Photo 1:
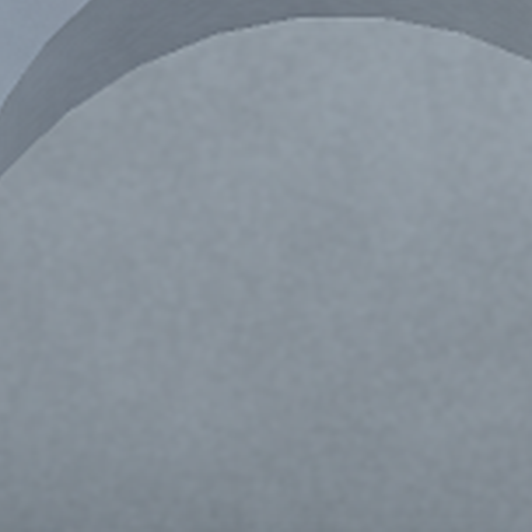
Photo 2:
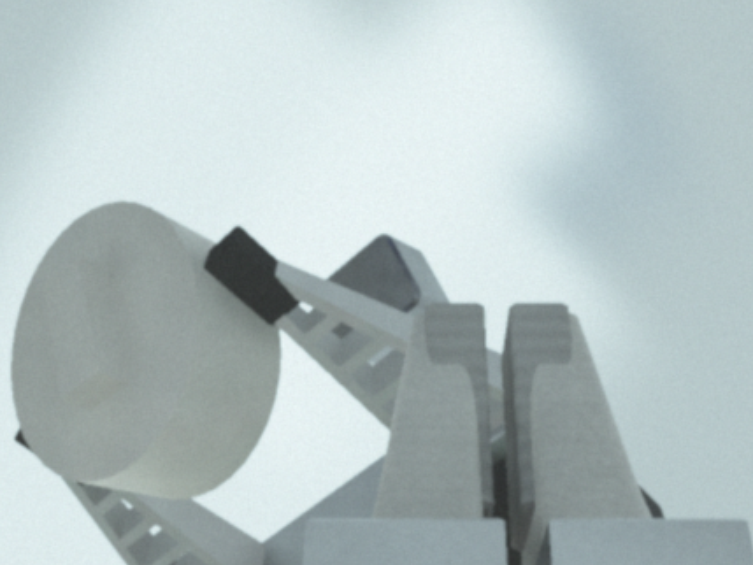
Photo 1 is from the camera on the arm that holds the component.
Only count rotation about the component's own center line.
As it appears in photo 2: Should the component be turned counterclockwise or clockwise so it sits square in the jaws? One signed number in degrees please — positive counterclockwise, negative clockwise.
5
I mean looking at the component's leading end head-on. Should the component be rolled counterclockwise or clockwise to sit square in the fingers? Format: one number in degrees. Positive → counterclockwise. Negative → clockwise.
5
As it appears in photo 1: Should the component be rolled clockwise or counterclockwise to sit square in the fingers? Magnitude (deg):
Clockwise, 5 degrees
